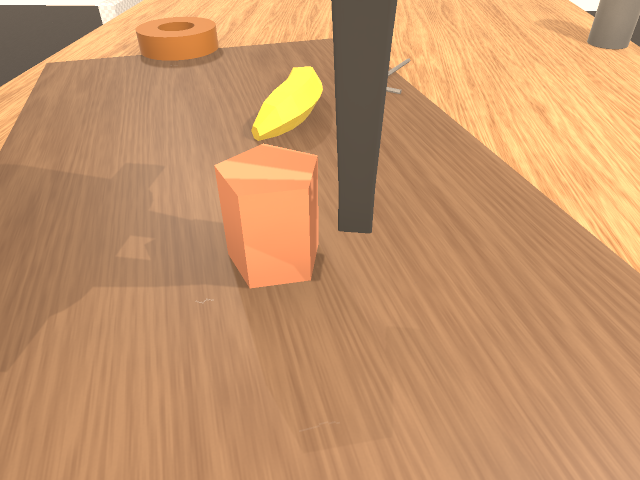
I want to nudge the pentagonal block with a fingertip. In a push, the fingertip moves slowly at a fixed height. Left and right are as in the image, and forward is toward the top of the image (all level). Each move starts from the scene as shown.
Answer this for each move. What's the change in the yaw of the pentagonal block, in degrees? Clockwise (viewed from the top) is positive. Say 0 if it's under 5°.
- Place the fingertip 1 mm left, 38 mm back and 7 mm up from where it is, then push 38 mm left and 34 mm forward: 21
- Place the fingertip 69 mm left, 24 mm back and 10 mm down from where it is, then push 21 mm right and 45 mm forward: 39
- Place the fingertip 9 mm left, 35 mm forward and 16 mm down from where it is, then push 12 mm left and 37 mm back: 61
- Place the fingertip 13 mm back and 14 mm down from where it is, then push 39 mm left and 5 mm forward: 44
